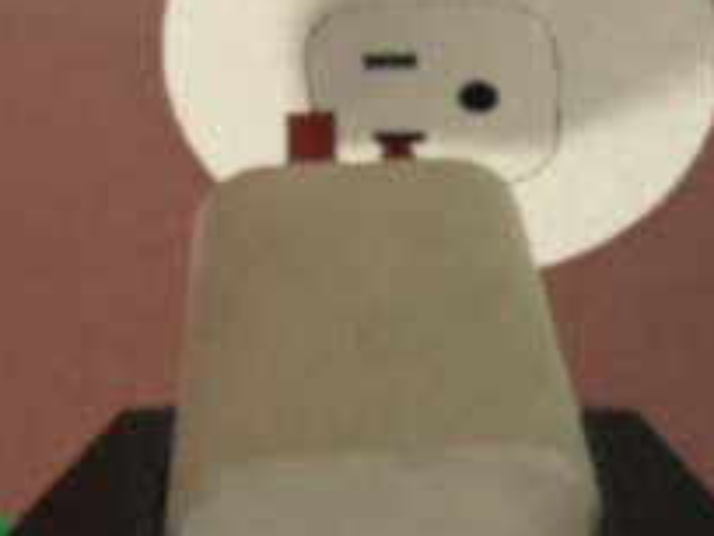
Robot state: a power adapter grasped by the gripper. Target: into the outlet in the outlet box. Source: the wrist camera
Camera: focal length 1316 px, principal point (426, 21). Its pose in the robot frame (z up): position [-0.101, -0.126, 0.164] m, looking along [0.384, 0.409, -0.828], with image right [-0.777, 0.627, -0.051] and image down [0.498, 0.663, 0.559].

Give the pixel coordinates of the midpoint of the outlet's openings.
(433, 99)
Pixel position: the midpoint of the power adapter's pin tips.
(351, 155)
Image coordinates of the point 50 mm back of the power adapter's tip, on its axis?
(376, 445)
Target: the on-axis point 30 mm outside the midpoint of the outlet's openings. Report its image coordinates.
(421, 261)
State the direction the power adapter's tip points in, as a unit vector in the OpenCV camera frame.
[-0.10, -0.46, 0.88]
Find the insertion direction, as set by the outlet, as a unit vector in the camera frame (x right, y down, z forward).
[0.05, -0.56, 0.83]
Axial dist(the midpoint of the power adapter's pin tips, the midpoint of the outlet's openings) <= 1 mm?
No
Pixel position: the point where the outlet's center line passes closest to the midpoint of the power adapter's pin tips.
(430, 137)
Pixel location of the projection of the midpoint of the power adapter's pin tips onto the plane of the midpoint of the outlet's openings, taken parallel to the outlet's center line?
(357, 116)
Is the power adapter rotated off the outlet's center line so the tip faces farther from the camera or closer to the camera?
Farther
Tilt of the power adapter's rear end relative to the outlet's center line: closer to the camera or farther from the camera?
Closer
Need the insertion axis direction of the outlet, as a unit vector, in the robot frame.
[0.00, 0.00, -1.00]
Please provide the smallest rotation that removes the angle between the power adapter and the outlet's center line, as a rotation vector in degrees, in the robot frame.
[0, 11, 0]
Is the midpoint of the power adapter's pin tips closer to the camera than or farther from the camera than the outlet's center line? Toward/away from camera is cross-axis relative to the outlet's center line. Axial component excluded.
Farther
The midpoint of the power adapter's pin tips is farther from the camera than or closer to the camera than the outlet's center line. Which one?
Farther
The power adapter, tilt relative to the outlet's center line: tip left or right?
Left
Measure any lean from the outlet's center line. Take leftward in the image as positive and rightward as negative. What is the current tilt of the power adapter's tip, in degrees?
8°
